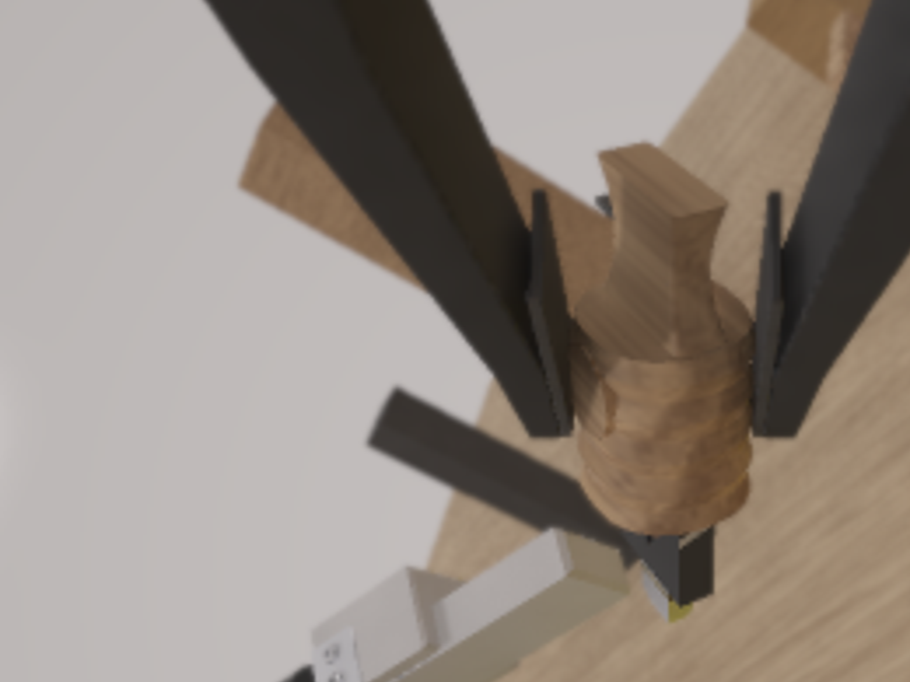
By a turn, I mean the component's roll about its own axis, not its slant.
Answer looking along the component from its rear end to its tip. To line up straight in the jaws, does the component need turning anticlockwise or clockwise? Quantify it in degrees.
clockwise, 29 deg
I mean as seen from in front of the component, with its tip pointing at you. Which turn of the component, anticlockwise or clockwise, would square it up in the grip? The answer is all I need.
anticlockwise
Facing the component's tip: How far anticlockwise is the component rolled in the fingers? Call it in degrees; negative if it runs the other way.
-29
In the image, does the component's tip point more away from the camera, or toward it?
away
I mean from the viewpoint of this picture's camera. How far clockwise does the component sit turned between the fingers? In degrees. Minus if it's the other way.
-29
